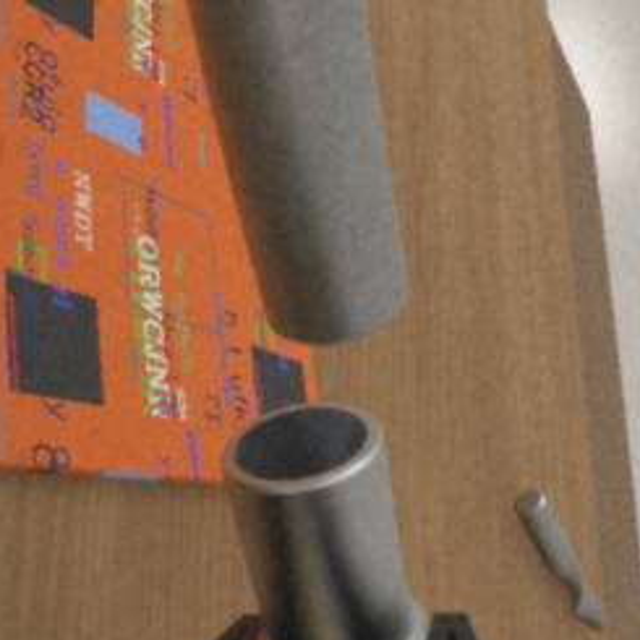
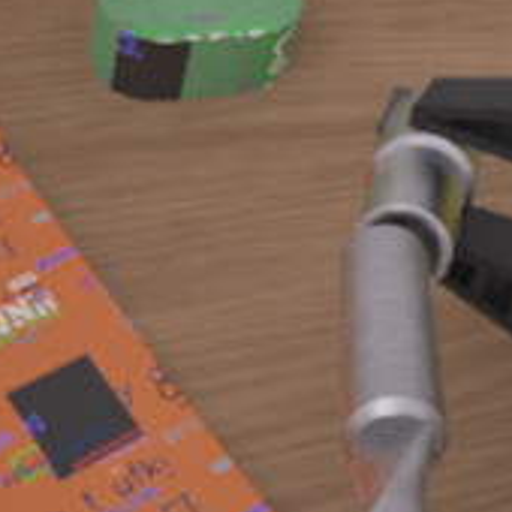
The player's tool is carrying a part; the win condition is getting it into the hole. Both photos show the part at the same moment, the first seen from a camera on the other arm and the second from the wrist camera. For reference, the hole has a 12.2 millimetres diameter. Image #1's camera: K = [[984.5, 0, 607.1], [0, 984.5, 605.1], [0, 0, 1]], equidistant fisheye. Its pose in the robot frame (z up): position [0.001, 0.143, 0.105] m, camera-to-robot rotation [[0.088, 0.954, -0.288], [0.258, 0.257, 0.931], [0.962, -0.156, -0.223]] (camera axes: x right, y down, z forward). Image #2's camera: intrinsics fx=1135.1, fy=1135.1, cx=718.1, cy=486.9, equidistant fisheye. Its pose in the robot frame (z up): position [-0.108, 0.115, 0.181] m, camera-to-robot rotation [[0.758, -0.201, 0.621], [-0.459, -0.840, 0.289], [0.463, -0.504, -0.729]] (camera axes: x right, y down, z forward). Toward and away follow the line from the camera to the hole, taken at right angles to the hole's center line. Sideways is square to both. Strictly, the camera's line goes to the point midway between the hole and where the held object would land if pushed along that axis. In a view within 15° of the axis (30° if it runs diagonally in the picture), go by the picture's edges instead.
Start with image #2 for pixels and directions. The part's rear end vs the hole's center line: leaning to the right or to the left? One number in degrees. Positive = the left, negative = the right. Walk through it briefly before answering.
Leading end at [383, 258]
30 mm back along its center line: [391, 402]
If it were straight, that would be at [345, 388]
The difference has a component of 48.9 px to the right
At about 8.76 px/mm, that's 48.9 / 8.76 = 5.6 mm
Its rear end leans asin(5.6 / 30) = 11° that way, so its leading end points to the left
=> -11
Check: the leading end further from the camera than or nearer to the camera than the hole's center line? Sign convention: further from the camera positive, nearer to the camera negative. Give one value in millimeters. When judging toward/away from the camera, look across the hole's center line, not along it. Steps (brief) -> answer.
Image #2: leading end at [383, 258], hole at [400, 252]
Image #1: leading end at [339, 312], hole at [300, 442]
Let g be the gap along the axis, d the offset away from image #2's camera, and s the offset to the right in image #2
s ≈ -2.1 mm
In image #2 it looks 1.4 mm out along the axis: 0.49 g + 0.87 d + 0.01 s = 1.4
In image #1 it looks 10.0 mm out along the axis: 0.87 g + 0.18 d - 0.47 s = 10.0
Solving: g = 11.3 mm, d = -4.8 mm
=> -4.8
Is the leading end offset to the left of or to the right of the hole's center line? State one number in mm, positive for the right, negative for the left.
-2.1
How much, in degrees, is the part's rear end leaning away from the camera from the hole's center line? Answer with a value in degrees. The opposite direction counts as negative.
1
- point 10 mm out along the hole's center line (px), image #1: [281, 340]
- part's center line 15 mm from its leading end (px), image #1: [305, 151]
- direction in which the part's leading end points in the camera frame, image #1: [0.01, 0.62, 0.79]
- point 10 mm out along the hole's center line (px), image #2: [390, 287]
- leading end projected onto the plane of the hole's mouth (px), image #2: [395, 220]
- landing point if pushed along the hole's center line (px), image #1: [356, 428]
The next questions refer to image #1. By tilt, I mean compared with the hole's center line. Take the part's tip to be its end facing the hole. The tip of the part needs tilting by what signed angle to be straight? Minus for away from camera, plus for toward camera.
+10°
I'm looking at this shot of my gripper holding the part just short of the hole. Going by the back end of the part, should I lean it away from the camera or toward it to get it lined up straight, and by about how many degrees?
Away from the camera, 10°
